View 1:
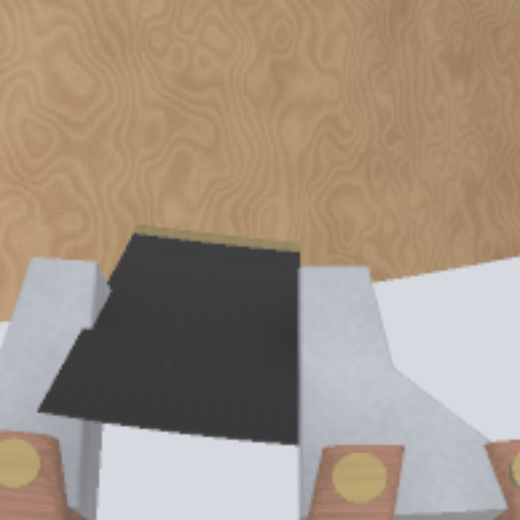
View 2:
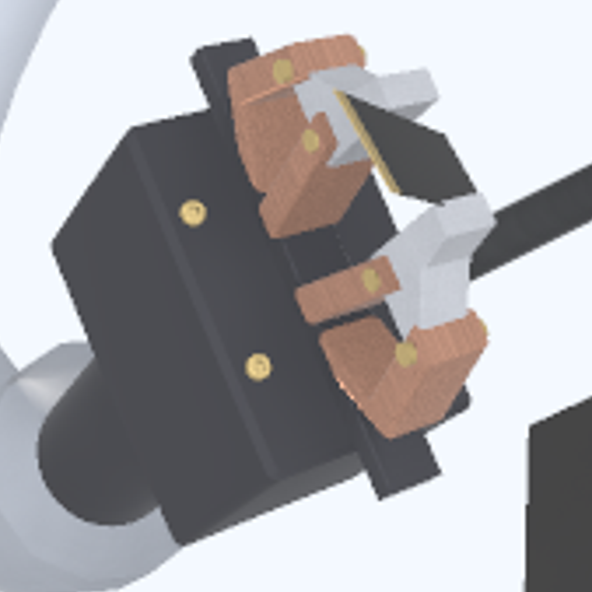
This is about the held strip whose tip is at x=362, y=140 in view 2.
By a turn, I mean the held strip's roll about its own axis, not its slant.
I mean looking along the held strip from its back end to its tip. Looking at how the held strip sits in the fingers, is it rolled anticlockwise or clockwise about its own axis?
Clockwise
